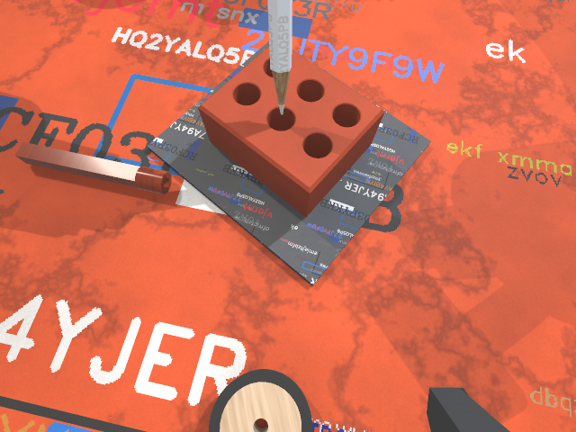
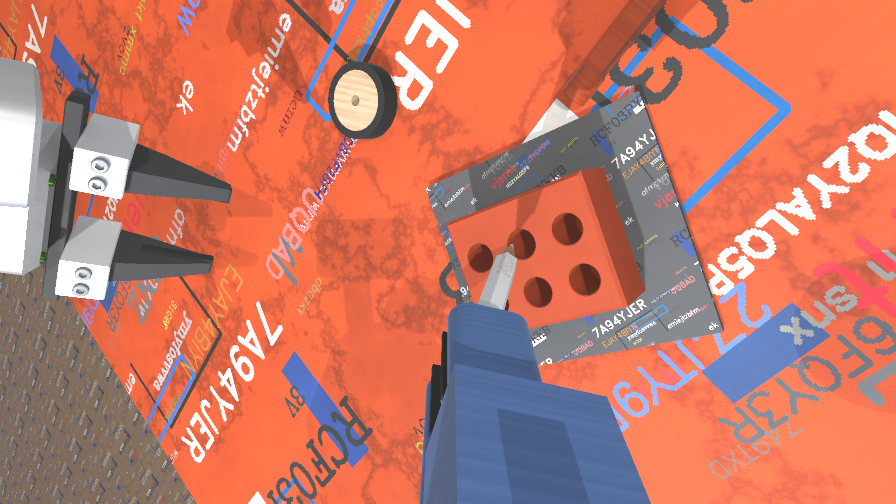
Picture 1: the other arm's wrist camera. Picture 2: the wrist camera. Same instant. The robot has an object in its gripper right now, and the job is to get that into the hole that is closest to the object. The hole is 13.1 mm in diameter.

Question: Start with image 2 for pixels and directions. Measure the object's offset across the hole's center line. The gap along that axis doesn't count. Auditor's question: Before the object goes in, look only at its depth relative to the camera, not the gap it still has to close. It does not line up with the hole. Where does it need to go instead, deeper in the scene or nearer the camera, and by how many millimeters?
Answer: Nearer the camera, 1.2 mm
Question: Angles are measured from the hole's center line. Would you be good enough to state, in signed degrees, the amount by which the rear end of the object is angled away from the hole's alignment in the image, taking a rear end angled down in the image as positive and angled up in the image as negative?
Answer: +16°
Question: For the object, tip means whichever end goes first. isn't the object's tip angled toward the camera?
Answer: no
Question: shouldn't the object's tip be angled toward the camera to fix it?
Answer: yes
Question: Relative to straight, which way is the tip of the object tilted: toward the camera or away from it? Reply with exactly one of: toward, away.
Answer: away
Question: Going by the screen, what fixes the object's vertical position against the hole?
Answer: Bring it lower
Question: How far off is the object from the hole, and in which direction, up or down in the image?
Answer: 1.0 mm up
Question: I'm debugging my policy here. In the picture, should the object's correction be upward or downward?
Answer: Downward
